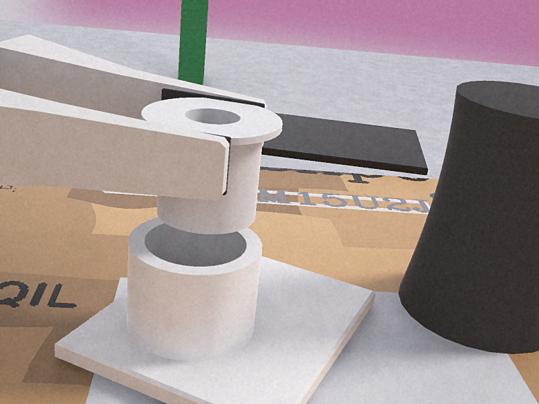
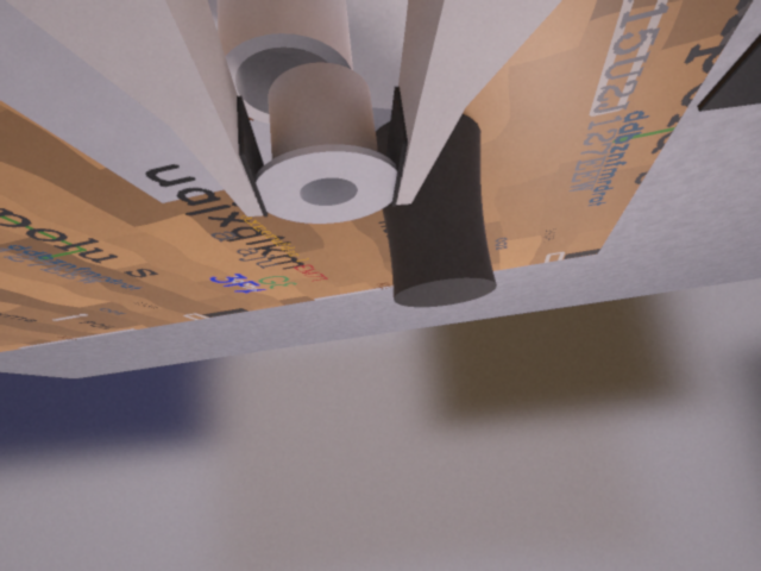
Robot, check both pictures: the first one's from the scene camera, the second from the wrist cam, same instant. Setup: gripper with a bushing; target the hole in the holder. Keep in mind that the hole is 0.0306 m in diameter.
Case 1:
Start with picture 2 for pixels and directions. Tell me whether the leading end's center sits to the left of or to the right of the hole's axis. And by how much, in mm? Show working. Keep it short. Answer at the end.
Leading end at (319, 99), hole at (288, 85)
Gap along the axis ≈ 5.6 mm
Pushed straight in, it lands at (318, 84)
Its miss has a component of 30.8 px right
Scale that way ≈ 3.35 px/mm
Offset = 30.8 / 3.35 = 9.2 mm
=> 9.2 mm right
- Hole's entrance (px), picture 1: (196, 241)
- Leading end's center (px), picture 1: (206, 212)
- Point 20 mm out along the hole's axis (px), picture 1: (199, 179)
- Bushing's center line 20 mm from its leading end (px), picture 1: (210, 151)
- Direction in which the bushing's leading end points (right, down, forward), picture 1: [-0.09, 0.92, 0.38]
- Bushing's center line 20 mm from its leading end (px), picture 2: (325, 158)
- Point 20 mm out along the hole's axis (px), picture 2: (291, 143)
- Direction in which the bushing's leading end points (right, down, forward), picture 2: [-0.12, -0.95, 0.29]
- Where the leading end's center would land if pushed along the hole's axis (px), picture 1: (205, 229)

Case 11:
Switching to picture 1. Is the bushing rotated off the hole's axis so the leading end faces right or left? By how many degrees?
0°

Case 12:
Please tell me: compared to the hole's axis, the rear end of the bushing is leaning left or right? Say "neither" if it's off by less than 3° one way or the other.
neither

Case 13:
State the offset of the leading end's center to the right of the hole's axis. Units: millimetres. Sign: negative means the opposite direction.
2.6

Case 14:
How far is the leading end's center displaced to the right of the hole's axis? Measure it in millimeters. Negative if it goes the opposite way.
2.6
